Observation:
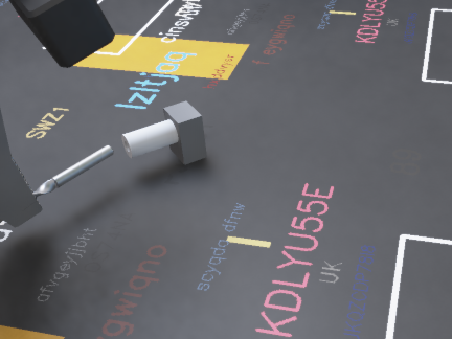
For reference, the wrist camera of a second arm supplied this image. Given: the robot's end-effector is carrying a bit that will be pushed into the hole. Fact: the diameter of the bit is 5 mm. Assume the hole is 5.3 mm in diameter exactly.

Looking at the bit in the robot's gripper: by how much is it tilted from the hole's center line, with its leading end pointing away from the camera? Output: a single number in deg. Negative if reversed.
16
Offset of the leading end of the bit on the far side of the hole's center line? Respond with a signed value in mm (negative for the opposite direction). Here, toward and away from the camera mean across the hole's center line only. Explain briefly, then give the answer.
Leading end at (110, 149), hole at (126, 146)
Gap along the axis ≈ 7.7 mm
Pushed straight in, it lands at (126, 144)
Its miss has a component of 0.3 px nearer to the camera
Scale that way ≈ 0.48 px/mm
Offset = 0.3 / 0.48 = 0.6 mm
Answer: -0.6
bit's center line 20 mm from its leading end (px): (75, 170)
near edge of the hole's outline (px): (128, 146)
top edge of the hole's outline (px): (124, 141)
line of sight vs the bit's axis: 63°
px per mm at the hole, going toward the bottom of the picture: 2.2
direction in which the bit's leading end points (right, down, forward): [0.62, -0.52, 0.59]
